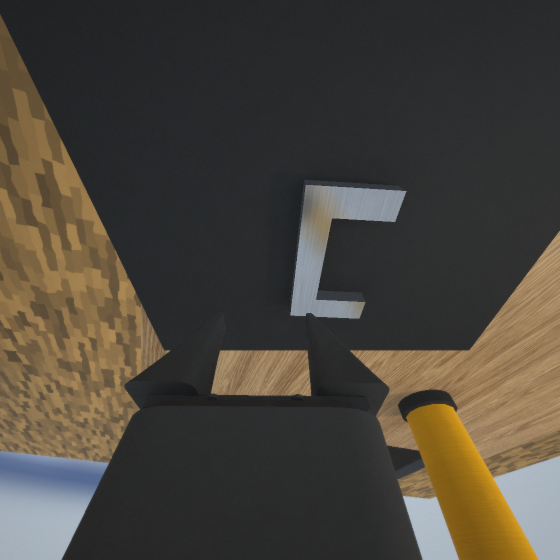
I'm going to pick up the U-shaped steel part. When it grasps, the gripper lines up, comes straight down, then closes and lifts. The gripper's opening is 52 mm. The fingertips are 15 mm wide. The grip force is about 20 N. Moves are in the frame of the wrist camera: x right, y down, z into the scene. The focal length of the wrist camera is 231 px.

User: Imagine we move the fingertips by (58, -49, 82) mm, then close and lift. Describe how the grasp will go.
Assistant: A finger hits the U-shaped steel part on the way in.

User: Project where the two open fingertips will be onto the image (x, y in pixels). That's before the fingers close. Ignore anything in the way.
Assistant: (302, 257) and (354, 257)

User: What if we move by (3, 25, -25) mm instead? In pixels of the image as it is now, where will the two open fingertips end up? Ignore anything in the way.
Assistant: (218, 374) and (315, 375)

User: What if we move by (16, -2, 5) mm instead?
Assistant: (250, 315) and (328, 315)

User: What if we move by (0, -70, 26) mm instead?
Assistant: (232, 222) and (301, 222)

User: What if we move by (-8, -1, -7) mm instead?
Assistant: (209, 319) and (294, 320)

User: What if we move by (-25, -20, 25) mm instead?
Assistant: (199, 287) and (268, 287)

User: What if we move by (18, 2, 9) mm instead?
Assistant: (254, 320) and (330, 321)

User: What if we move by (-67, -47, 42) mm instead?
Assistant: (155, 254) and (218, 254)

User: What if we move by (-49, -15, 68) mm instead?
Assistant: (190, 291) and (245, 291)
